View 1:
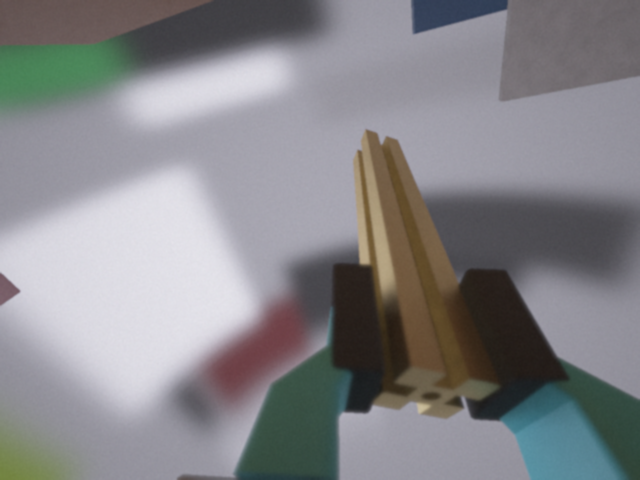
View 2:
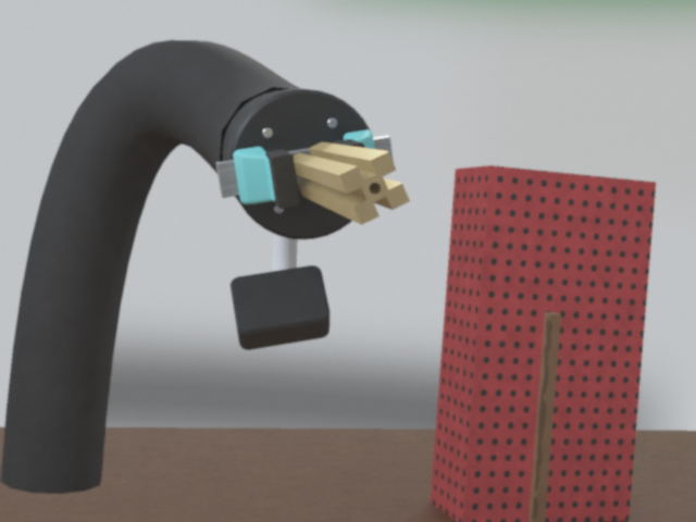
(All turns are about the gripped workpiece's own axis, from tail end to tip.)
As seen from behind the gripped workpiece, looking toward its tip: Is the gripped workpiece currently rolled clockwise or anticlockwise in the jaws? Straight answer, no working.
clockwise
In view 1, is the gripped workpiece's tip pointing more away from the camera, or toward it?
away
